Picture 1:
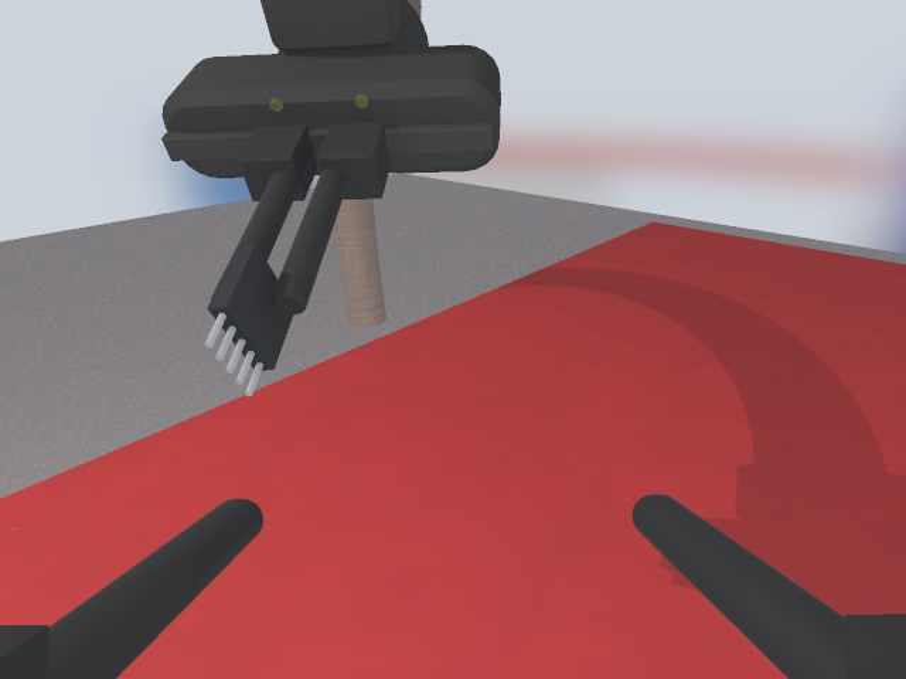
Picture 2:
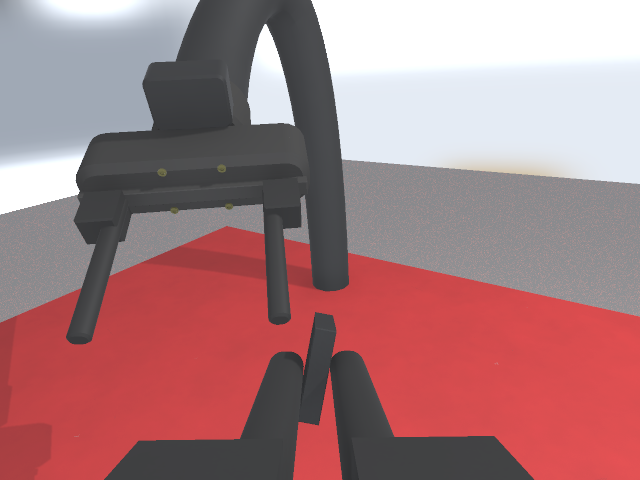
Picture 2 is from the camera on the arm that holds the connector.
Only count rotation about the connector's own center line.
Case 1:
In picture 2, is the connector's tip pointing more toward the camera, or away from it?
Away

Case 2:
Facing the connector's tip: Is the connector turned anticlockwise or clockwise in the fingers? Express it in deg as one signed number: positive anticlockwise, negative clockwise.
+11

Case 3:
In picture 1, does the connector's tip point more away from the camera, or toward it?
Toward
